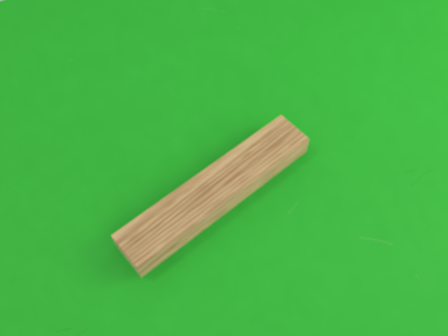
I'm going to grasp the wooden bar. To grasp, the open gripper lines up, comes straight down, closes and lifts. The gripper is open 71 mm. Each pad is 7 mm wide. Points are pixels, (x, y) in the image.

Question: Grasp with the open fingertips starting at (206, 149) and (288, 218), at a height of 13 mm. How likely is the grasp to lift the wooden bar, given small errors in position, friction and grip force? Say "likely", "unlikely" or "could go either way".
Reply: could go either way
